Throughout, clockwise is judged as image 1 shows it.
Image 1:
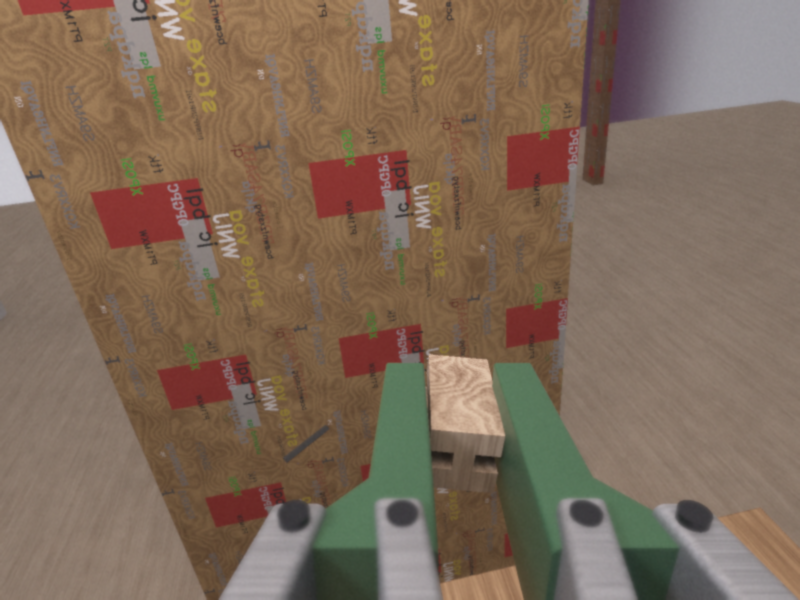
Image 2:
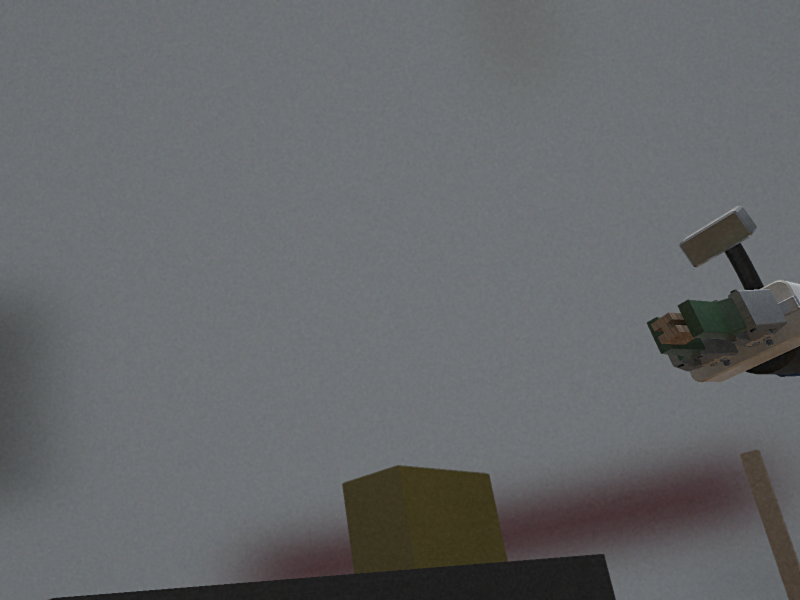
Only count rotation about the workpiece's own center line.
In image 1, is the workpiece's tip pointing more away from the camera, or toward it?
Away

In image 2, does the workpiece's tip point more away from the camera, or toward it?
Toward

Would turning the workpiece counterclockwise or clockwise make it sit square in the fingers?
Counterclockwise
